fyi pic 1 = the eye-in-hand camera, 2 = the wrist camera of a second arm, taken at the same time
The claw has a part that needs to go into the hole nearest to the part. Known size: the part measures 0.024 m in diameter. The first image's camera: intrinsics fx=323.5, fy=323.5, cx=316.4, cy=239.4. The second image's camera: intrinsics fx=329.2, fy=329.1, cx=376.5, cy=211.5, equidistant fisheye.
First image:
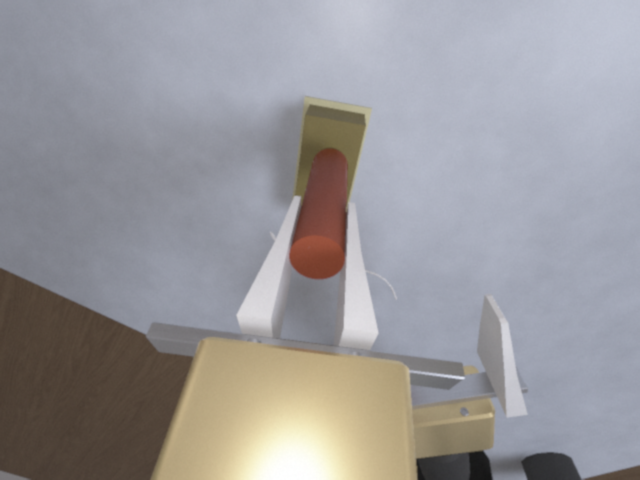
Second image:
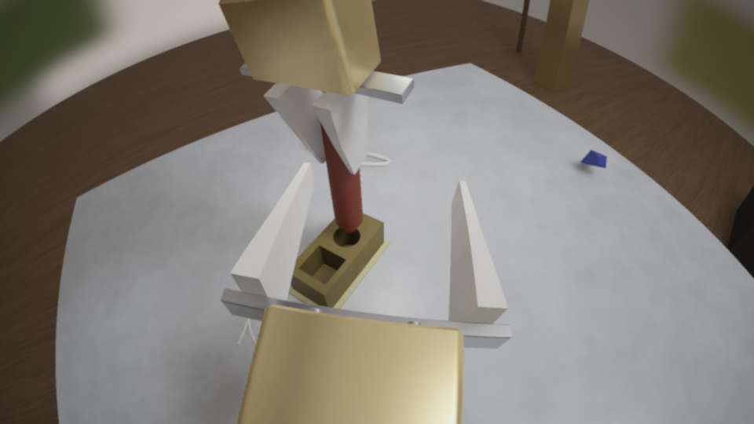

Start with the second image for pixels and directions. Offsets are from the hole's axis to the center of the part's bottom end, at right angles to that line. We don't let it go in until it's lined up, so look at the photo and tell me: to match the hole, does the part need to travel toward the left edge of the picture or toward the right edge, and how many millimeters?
Toward the left edge, 4 mm
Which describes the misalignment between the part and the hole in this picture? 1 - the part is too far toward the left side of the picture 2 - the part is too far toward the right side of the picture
2
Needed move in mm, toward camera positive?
4 mm
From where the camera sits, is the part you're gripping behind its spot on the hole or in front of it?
Behind
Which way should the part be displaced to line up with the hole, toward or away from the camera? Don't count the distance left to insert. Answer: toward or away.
toward
